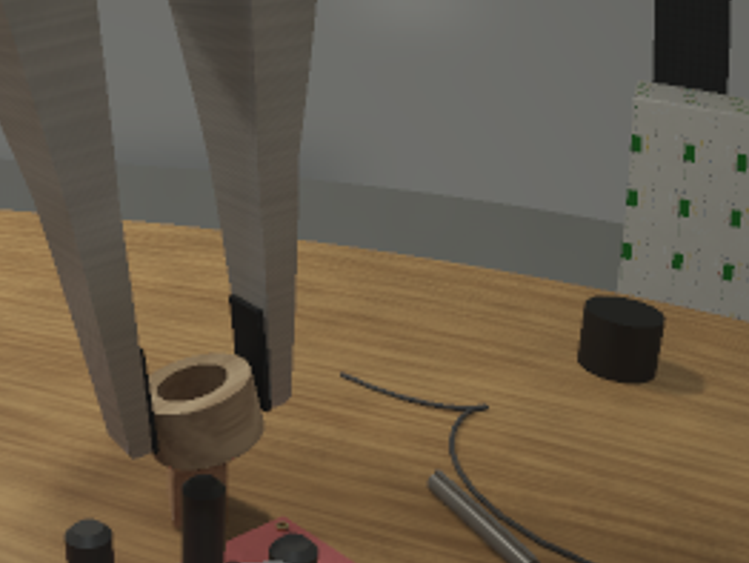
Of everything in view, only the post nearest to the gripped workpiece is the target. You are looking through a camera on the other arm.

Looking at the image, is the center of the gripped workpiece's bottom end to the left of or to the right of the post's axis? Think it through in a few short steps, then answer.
Bottom at [208, 437], post at [203, 481]
Gap along the axis ≈ 9.4 mm
Pushed straight on, it lands at [208, 471]
Its miss has a component of 5.1 px to the right
Scale that way ≈ 4.11 px/mm
Offset = 5.1 / 4.11 = 1.2 mm
=> Right
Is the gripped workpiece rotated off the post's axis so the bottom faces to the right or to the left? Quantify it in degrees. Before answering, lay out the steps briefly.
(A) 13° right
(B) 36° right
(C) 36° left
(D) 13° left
Bottom at [208, 437]
10 mm back along its center line: [197, 401]
If it were straight, that would be at [207, 399]
The difference has a component of 9.8 px to the left
At about 4.25 px/mm, that's 9.8 / 4.25 = 2.3 mm
Its rear end leans asin(2.3 / 10) = 13° that way, so its bottom points to the right
=> A
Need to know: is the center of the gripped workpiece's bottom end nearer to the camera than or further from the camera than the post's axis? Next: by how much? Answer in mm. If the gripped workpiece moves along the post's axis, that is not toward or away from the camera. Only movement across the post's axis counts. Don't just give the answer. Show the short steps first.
Bottom at [208, 437], post at [203, 481]
Gap along the axis ≈ 9.4 mm
Pushed straight on, it lands at [208, 471]
Its miss has a component of 9.6 px further from the camera
Scale that way ≈ 2.1 px/mm
Offset = 9.6 / 2.1 = 4.6 mm
=> 4.6 mm further
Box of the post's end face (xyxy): [188, 473, 217, 488]
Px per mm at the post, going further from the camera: 2.1
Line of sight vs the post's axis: 59°
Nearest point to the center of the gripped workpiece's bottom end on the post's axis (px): [202, 446]
